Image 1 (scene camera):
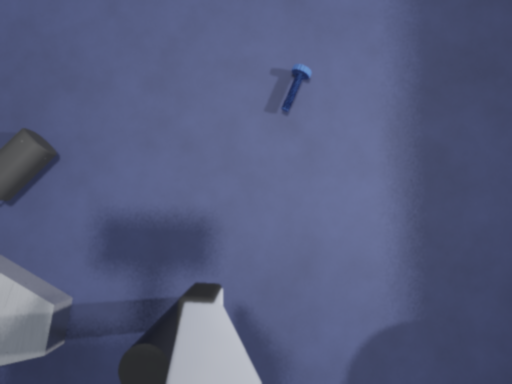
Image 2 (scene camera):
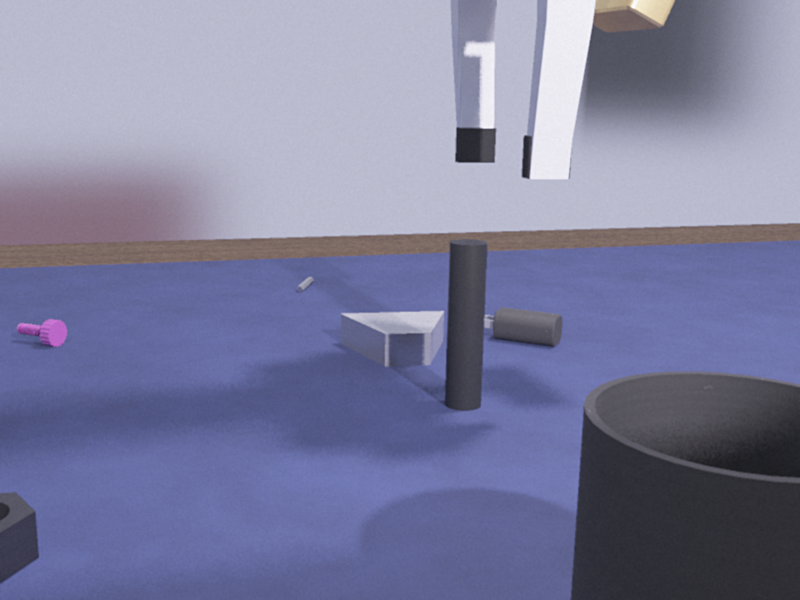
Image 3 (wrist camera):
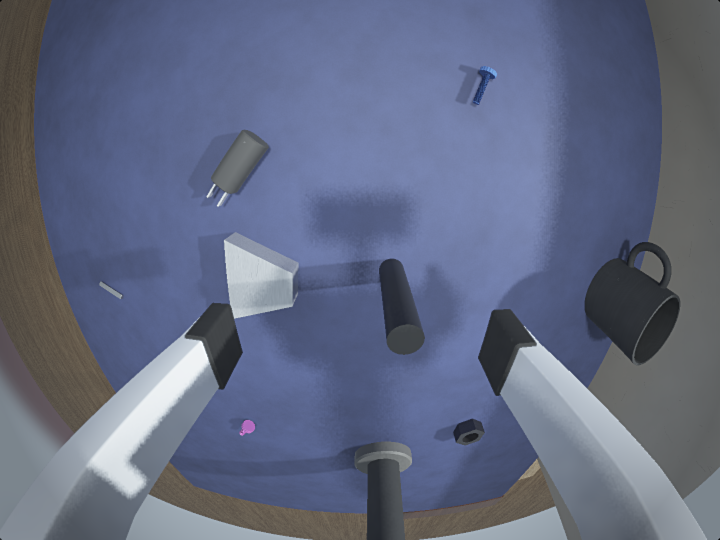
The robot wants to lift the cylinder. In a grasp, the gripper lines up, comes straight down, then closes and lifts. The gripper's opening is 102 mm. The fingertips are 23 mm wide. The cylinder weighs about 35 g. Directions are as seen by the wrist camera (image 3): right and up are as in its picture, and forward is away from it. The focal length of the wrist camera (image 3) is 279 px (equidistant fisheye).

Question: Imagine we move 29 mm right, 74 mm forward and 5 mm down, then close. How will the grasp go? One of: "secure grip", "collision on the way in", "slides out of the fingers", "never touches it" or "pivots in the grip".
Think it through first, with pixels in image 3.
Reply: Open fingertips: (327, 316) and (476, 316)
Their height above the table: 74 mm
Way in: clear.
The fingers overlap it by 26 mm from their tips.
Width at the pads: 22 mm
Once gripped, the pads press on it head-on.
Weight: about 35 g
Center of mass: (397, 297), 2 mm horizontally from the middle of where it's gripped
The pads can hold that.
Answer: secure grip
